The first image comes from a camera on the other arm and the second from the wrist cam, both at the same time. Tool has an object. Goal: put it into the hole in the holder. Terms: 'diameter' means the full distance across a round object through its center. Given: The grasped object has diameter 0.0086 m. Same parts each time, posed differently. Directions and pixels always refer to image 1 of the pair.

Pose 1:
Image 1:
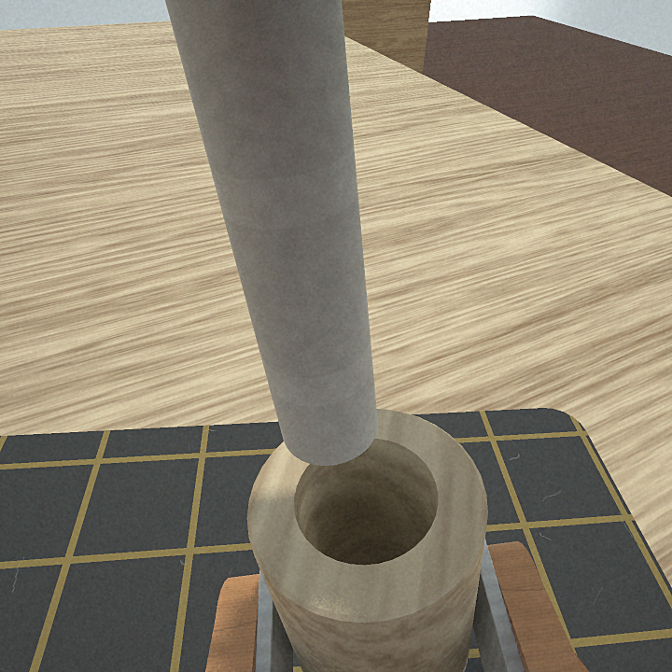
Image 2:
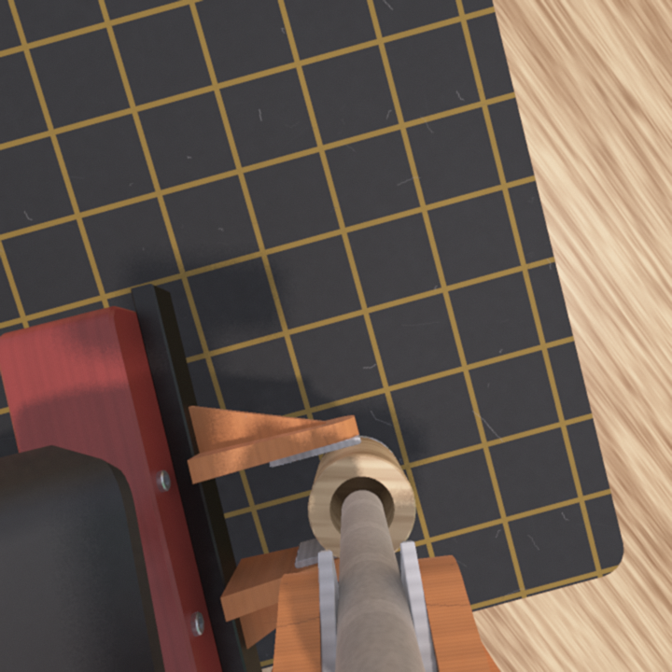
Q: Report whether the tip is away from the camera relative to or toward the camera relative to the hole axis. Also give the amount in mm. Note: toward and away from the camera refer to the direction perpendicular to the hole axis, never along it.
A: 0.5 mm away

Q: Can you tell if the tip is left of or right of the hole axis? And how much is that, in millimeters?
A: 2.4 mm left

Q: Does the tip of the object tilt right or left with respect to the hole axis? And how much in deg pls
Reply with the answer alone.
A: 0.0°

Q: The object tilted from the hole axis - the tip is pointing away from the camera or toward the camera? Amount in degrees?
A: 0.0°
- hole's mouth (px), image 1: [365, 495]

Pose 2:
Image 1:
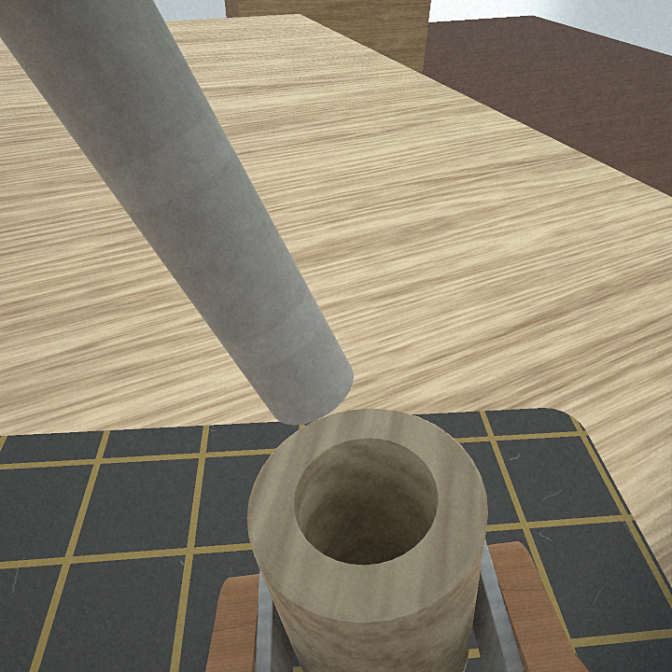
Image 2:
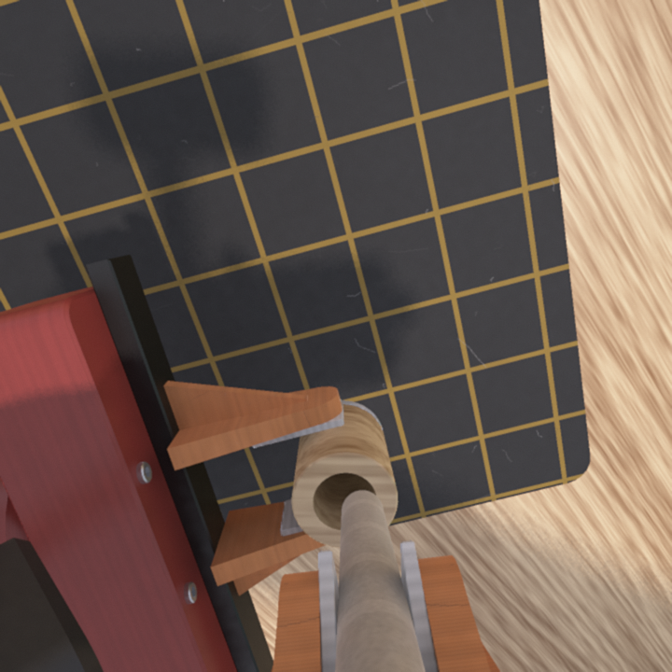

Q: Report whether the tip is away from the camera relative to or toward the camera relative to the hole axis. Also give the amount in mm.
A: 4.6 mm away

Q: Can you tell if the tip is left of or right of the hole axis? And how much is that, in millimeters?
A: 3.6 mm left

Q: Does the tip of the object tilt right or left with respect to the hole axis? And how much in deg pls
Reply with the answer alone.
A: 16.4° right

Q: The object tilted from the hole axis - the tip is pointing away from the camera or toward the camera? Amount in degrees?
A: 3.6° toward
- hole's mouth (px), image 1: [365, 495]

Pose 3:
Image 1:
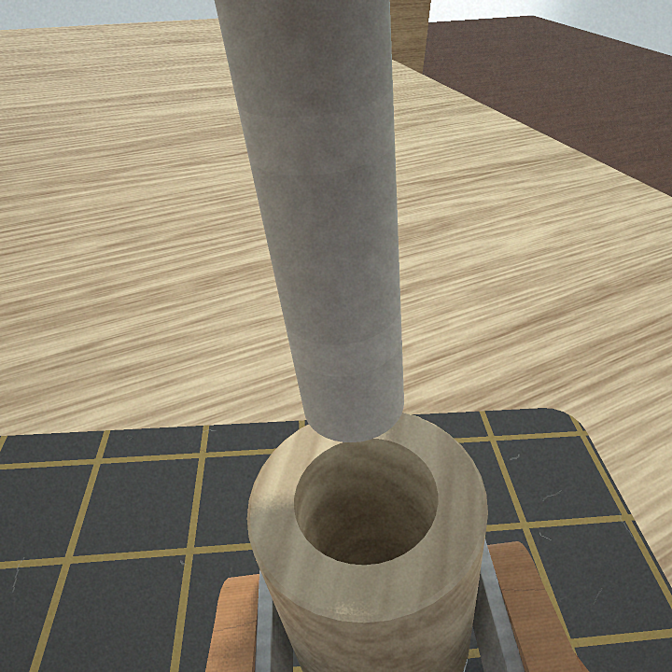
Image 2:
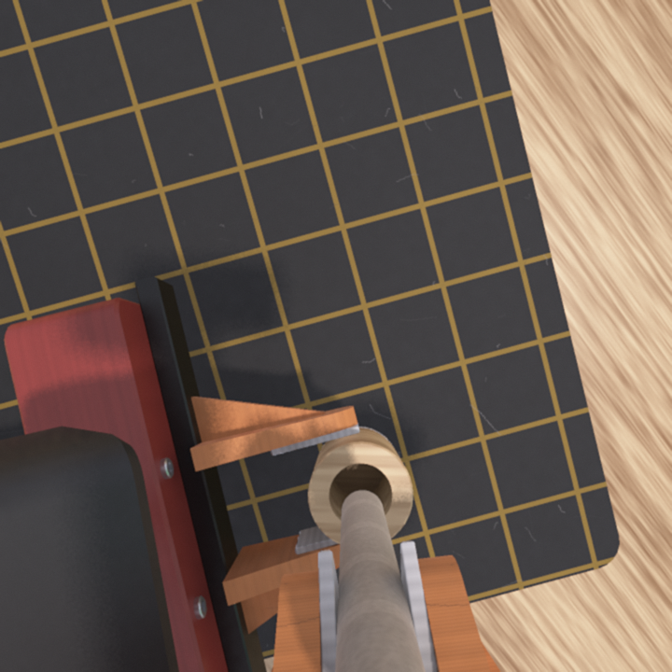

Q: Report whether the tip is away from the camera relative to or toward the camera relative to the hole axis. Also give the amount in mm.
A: 0.0 mm

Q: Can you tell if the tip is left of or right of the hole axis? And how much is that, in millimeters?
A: 0.0 mm

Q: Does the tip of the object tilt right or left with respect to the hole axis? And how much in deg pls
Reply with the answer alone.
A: 0.0°

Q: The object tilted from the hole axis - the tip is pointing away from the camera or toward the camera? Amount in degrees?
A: 0.0°
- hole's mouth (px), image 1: [365, 495]

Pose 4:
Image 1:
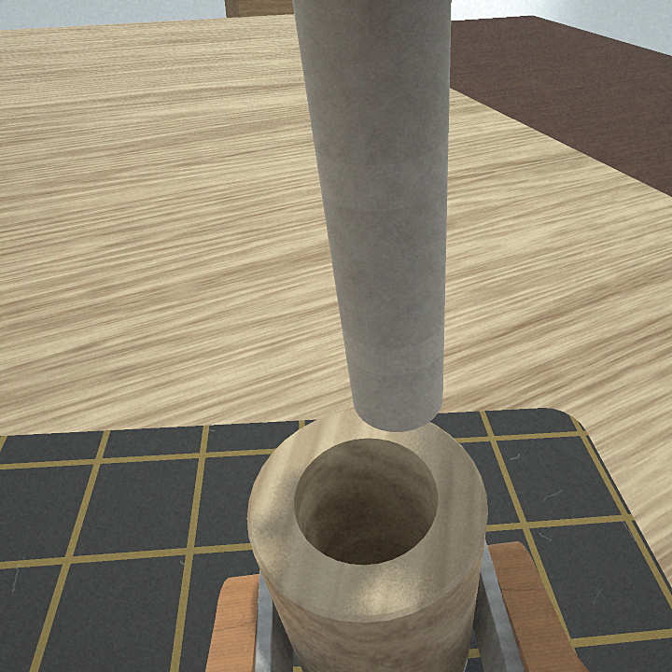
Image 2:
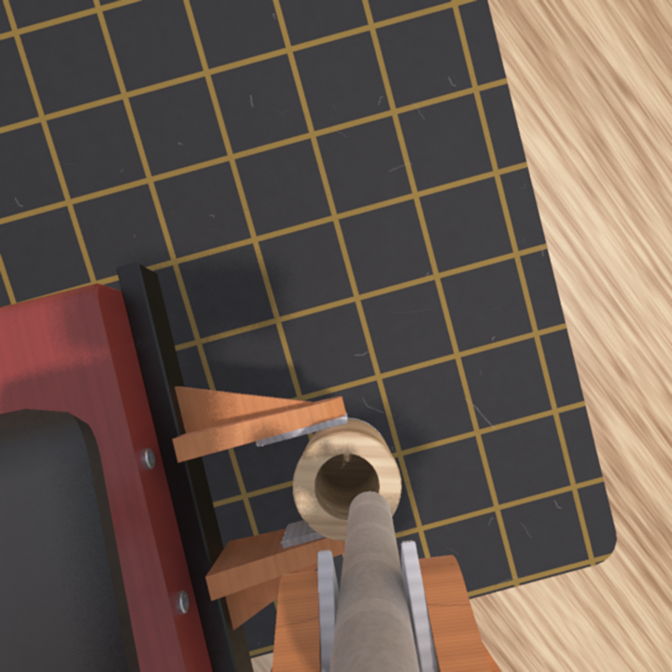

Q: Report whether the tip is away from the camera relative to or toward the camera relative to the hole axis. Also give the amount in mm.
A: 4.0 mm away

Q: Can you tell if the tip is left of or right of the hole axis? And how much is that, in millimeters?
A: 4.0 mm right

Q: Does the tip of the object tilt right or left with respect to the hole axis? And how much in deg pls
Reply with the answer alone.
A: 0.8° right

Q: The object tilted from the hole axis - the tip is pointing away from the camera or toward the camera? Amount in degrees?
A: 1.9° away
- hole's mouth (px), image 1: [365, 495]
